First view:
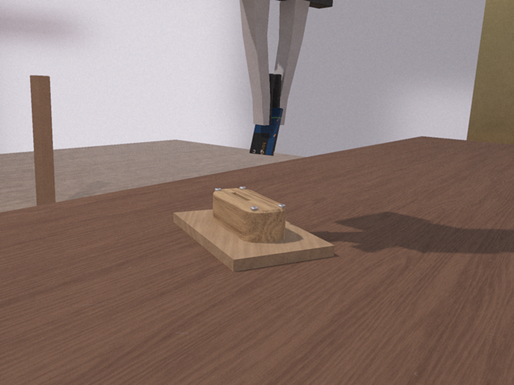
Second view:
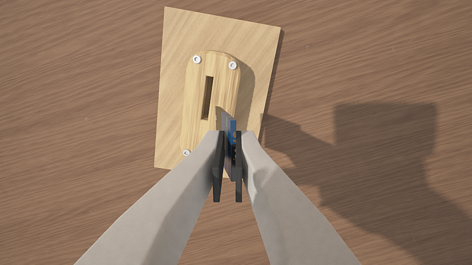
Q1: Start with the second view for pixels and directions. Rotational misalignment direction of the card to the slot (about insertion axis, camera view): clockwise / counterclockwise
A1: counterclockwise

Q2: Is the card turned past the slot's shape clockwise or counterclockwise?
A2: counterclockwise

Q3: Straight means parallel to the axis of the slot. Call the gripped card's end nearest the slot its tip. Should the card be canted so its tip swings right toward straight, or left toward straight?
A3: Right

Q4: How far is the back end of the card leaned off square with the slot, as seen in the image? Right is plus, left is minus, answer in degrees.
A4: 15°

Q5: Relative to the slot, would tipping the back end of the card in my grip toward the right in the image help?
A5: No

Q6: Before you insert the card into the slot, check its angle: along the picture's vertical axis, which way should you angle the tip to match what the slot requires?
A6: Up

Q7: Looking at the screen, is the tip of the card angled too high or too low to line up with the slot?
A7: Too low

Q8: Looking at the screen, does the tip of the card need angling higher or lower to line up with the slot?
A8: Higher

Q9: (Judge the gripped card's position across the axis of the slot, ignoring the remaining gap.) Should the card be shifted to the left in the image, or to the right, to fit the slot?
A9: It should be shifted to the left.

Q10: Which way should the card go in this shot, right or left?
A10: It should go left.

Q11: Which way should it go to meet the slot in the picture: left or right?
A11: Left

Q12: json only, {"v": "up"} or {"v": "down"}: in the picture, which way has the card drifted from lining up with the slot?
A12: {"v": "down"}

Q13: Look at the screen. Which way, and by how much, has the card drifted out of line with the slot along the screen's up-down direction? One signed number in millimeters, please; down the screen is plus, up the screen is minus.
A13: +9.4 mm

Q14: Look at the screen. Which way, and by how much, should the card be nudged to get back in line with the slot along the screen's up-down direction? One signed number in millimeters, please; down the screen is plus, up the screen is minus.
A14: -9.4 mm
